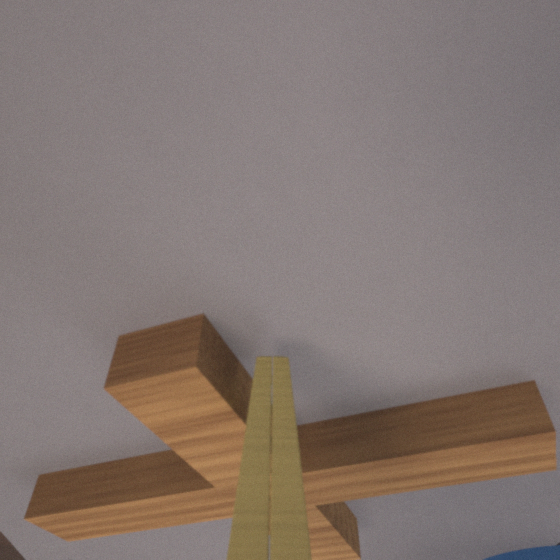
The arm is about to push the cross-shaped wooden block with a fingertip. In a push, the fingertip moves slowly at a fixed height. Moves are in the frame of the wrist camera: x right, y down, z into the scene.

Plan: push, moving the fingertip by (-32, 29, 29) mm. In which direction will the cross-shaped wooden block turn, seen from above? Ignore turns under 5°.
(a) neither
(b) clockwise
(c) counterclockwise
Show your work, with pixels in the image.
The push goes from (272, 372) to (162, 453).
In the image, it goes mostly left.
The center of mass is at (267, 472).
The push's line passes above the center of mass.
Pushing left, above the center of mass, turns it counterclockwise.
Answer: c
